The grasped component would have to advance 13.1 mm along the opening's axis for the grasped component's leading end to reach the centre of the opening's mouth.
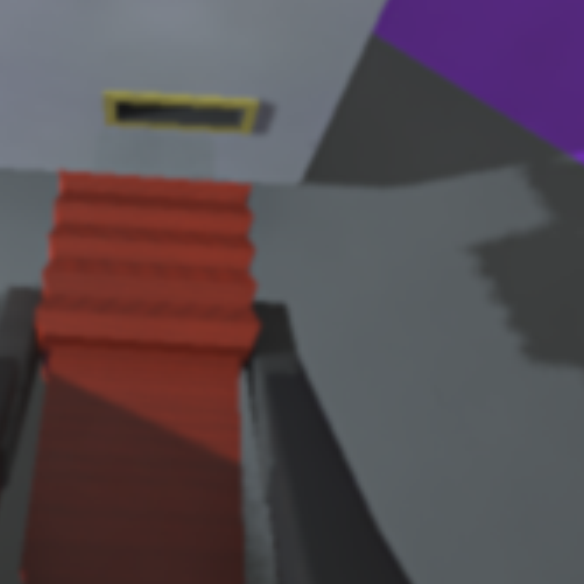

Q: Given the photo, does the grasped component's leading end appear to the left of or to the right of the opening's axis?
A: Left
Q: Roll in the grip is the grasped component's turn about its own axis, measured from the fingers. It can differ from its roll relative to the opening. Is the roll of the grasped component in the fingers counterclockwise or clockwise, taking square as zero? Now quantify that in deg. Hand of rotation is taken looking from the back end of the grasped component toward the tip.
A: 1.3° clockwise
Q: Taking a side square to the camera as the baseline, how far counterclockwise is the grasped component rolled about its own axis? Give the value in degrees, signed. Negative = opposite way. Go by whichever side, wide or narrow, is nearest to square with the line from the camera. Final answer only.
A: -1.6
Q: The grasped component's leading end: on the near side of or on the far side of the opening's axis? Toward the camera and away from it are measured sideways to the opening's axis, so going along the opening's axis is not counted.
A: Near side
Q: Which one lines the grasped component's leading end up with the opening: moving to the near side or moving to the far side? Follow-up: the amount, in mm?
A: 12.0 mm to the far side
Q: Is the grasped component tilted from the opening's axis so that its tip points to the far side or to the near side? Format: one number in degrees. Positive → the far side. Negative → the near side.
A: 10.7
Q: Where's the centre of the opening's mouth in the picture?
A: [179, 115]
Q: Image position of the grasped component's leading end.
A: [156, 139]
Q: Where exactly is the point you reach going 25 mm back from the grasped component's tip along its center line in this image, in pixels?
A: [150, 238]
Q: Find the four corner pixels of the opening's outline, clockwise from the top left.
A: [119, 103], [241, 110], [237, 126], [119, 119]
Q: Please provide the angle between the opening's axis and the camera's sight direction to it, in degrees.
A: 61.7
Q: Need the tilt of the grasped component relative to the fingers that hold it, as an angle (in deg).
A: 29.3
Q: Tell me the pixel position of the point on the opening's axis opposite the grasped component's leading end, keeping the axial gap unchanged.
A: [177, 163]
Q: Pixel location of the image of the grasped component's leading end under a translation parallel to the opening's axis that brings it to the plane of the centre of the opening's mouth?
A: [158, 90]
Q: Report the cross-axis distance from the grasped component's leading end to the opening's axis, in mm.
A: 13.1
